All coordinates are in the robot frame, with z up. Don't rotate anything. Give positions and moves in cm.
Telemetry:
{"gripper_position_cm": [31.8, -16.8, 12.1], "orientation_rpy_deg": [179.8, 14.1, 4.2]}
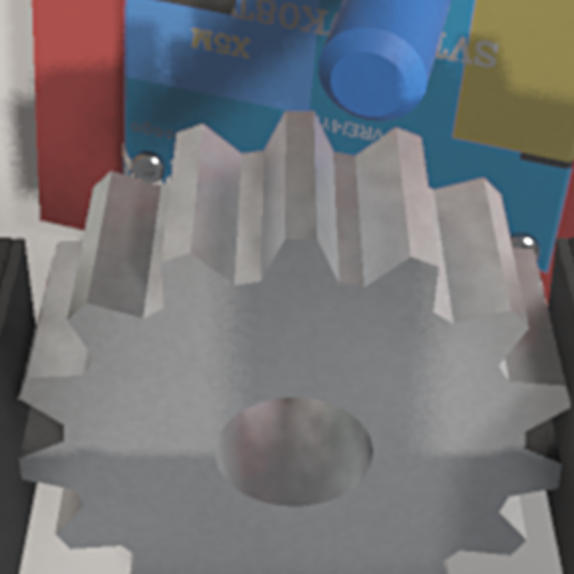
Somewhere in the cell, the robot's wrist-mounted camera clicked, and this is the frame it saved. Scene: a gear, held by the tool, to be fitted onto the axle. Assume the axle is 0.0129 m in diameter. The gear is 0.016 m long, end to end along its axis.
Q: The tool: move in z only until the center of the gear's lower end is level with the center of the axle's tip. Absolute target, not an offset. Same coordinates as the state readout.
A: [31.8, -16.8, 8.6]
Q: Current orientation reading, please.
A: [179.8, 14.1, 4.2]
